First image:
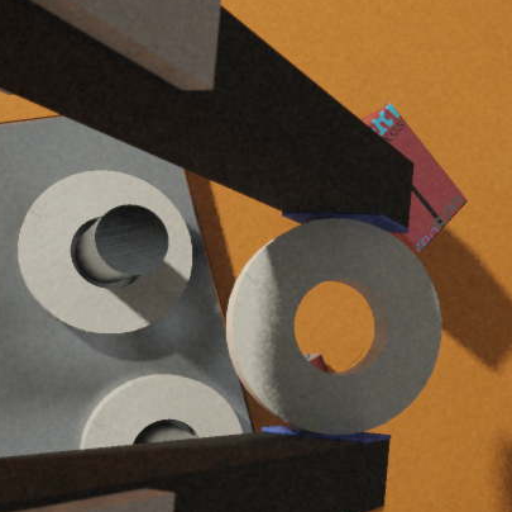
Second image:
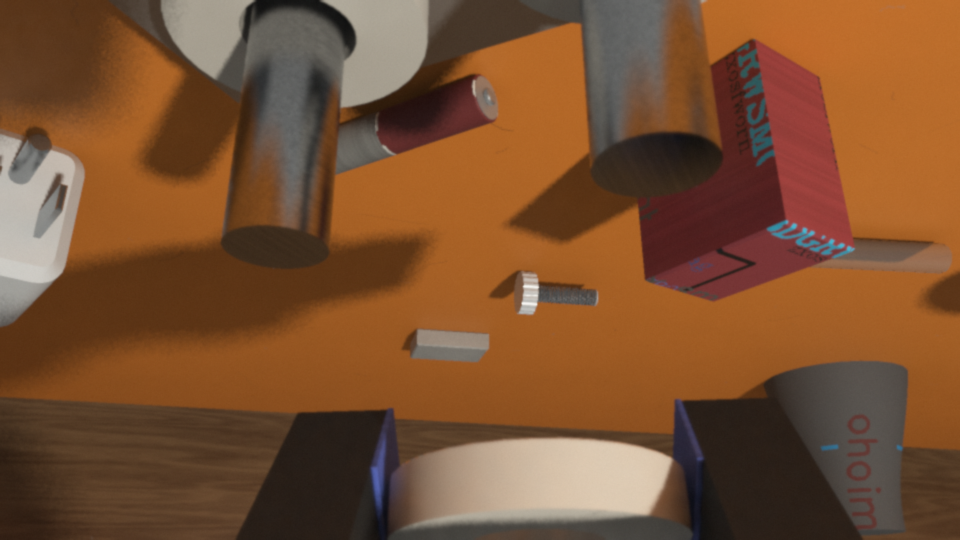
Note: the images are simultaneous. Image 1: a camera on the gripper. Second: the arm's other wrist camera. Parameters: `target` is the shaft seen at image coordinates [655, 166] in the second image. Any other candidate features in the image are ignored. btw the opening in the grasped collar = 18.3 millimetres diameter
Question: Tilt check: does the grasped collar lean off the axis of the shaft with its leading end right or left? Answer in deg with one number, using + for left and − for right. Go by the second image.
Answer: +1
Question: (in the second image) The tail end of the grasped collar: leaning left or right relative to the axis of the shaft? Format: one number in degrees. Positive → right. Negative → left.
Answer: +1
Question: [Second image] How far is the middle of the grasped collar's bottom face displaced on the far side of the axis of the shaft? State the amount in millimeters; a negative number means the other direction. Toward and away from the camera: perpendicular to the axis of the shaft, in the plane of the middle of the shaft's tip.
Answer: +33.2
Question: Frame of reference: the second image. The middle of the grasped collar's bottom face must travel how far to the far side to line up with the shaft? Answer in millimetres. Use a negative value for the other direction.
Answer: -33.2
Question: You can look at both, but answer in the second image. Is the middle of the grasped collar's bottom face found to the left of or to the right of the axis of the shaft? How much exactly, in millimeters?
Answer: Left, 17.4 mm
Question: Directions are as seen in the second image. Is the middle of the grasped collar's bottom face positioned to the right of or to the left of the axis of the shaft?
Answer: Left
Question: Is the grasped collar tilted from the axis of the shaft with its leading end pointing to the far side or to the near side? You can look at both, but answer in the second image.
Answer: Far side
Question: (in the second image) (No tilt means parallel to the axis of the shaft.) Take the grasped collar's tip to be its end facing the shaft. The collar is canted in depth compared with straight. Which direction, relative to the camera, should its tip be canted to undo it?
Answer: Toward the camera
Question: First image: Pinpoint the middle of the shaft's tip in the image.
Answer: [132, 239]
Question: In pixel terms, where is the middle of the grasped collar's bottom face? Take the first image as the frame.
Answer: [330, 327]
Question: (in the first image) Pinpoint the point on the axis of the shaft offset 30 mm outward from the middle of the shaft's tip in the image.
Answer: [158, 225]
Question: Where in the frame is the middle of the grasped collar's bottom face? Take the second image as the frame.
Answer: [535, 481]
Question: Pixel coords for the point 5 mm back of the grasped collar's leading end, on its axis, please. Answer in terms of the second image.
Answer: [537, 517]
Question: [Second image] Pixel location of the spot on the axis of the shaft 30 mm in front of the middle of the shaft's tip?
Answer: [682, 428]
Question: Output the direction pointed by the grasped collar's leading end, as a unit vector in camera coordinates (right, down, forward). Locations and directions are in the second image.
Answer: [-0.01, -0.87, 0.49]
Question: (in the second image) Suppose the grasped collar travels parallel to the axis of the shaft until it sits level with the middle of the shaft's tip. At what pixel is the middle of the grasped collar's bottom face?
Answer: [529, 282]
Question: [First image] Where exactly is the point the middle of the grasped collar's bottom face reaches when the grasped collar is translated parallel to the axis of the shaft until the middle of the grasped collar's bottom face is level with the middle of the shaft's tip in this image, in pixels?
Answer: [282, 326]
